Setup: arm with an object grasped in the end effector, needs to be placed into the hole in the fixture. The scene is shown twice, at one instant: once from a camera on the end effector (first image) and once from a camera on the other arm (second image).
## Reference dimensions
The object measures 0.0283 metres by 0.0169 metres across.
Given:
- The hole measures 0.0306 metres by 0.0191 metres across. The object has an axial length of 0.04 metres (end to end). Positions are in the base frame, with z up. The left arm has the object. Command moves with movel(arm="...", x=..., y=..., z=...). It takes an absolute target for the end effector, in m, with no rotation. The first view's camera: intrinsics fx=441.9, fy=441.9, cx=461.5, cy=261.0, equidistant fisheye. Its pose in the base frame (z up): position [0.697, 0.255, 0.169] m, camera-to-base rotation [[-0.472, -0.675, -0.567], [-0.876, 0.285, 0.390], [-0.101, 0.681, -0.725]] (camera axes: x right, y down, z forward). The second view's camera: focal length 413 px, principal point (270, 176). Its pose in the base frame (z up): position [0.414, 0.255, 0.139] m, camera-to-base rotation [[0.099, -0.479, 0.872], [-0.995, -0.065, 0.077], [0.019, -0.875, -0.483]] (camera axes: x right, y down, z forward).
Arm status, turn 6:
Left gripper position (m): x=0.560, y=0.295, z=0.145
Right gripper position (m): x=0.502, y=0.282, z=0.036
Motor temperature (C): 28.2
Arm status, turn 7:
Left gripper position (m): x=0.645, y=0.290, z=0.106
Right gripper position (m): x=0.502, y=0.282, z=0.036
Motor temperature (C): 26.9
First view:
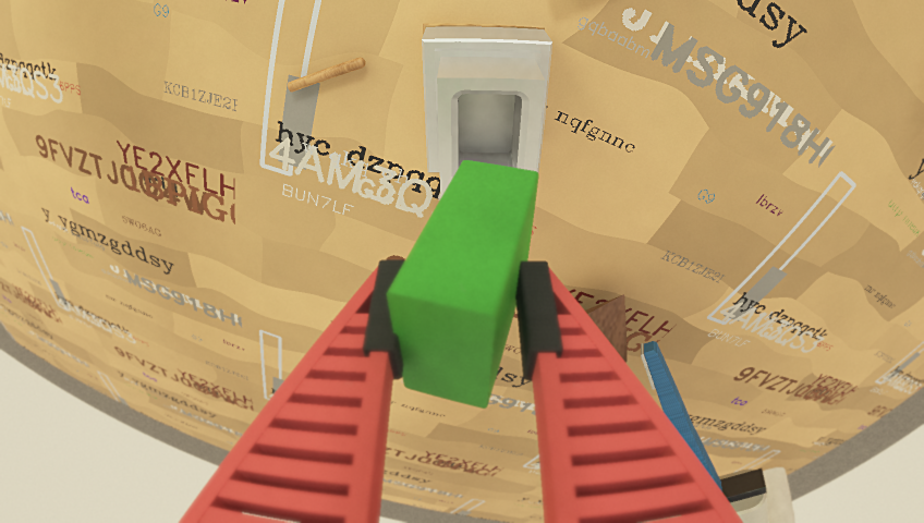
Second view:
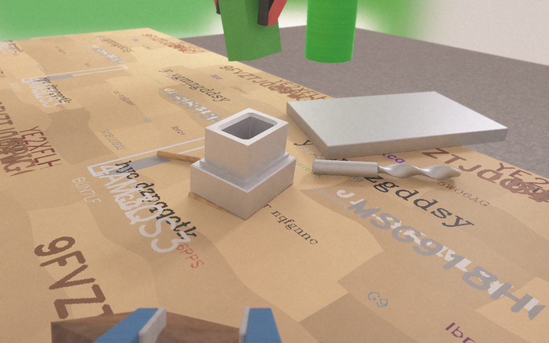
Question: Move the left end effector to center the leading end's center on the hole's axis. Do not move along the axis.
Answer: movel(arm="left", x=0.643, y=0.291, z=0.106)

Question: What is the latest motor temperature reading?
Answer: 26.9 C
